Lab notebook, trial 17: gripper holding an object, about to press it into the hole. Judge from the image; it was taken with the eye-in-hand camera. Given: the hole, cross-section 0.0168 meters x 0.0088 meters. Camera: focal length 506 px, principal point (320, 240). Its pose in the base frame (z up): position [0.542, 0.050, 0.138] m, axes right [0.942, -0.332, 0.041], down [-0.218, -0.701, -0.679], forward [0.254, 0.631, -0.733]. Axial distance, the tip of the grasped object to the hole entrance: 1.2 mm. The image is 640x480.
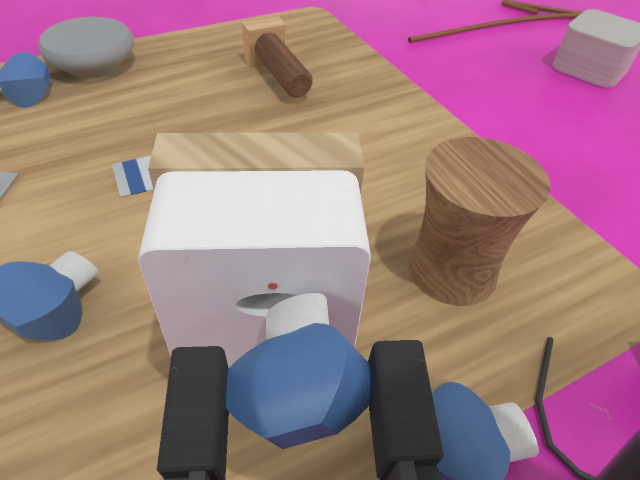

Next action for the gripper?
Turn the object 30° clockwise, as seen from its rear end. Shift the object 4.8 mm to the left and 1.3 mm further from the camera. Then guide it straight in.
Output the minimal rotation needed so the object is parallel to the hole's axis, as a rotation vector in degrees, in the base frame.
[0, 0, 0]
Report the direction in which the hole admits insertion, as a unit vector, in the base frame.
[0.27, 0.96, 0.00]
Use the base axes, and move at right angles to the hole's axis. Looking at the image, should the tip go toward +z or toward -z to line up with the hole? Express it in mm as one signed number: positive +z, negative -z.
-1.3
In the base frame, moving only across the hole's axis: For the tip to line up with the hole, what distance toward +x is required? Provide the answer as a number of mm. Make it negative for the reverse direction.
-4.6
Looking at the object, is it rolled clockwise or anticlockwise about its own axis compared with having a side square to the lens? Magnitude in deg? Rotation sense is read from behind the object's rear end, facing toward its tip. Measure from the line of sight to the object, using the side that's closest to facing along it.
Anticlockwise, 28°
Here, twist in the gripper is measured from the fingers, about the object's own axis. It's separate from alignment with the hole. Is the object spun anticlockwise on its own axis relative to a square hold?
Yes
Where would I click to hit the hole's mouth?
(273, 305)
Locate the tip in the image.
(295, 305)
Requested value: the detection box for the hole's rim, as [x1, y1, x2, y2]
[235, 293, 311, 316]
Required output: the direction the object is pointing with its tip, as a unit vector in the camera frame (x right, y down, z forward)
[-0.07, -0.73, 0.68]
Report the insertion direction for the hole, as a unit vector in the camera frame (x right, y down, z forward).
[-0.06, -0.73, 0.68]
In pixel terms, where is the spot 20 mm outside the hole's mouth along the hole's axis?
(273, 389)
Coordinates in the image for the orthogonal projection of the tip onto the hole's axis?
(273, 309)
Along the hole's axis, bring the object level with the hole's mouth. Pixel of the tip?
(295, 301)
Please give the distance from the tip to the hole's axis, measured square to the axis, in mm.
5.0 mm
